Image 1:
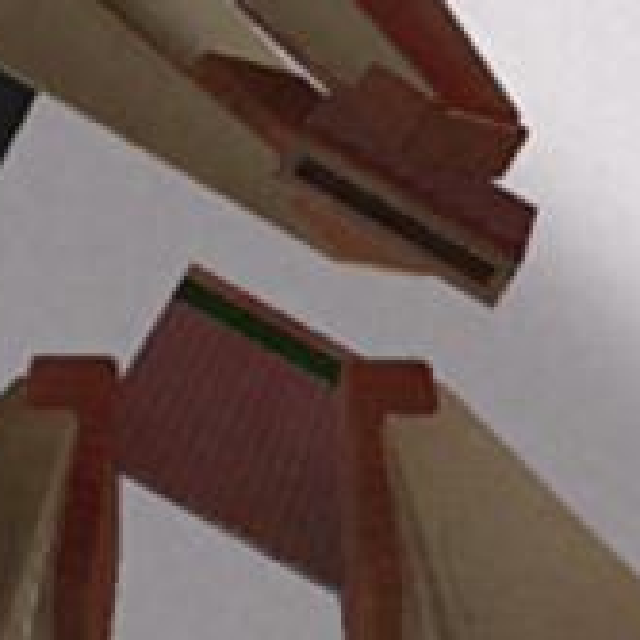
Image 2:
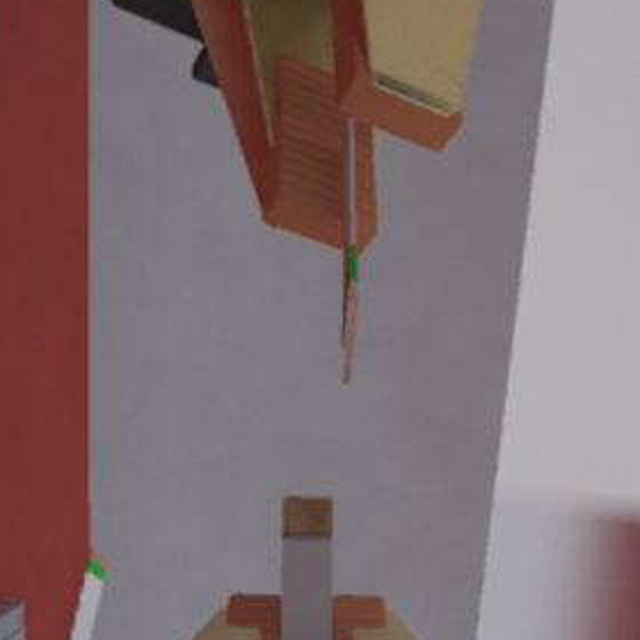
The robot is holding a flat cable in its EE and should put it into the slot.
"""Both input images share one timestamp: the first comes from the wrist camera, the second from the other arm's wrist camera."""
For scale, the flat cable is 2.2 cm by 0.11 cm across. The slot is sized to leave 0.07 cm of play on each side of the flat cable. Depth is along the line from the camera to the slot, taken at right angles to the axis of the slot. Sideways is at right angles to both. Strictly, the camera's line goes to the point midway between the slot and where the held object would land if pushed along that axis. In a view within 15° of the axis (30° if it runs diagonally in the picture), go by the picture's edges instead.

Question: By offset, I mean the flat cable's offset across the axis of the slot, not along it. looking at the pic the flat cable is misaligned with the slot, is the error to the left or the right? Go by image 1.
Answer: to the left

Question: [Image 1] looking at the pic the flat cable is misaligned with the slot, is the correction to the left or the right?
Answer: to the right

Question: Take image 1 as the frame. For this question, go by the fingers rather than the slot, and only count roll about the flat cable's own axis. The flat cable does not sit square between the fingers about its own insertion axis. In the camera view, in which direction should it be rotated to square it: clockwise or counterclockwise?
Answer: Counterclockwise

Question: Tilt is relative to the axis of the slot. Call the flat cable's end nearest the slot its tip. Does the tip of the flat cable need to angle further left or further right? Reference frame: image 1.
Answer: Further right

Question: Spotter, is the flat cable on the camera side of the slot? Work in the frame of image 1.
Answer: No
